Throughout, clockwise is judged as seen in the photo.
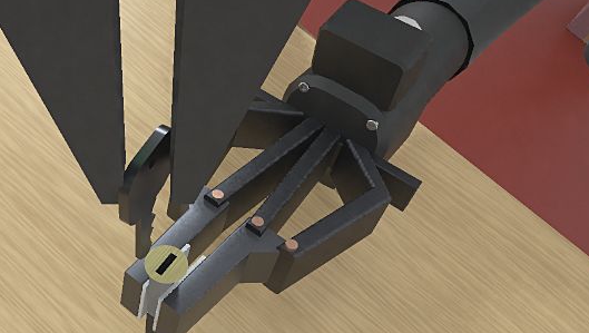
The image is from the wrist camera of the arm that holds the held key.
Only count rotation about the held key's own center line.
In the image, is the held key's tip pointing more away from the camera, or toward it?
Away

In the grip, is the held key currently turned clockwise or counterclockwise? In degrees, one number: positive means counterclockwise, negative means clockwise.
-31
